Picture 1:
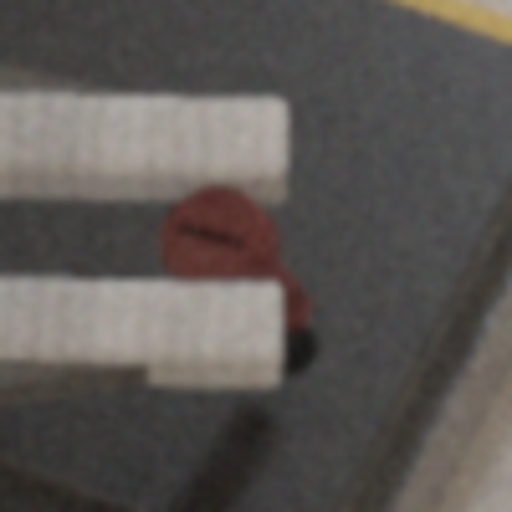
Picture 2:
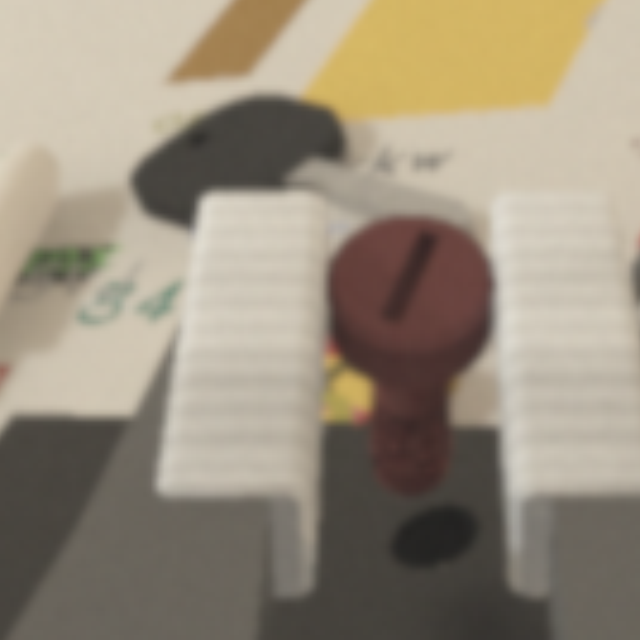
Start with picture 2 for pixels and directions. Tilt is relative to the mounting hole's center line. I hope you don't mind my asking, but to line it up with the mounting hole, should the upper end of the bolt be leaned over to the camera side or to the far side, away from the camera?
Far side
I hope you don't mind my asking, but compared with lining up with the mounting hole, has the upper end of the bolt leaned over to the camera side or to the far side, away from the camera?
Camera side
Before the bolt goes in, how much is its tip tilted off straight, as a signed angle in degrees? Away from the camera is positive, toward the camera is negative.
+24°
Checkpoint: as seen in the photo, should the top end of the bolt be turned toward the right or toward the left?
left
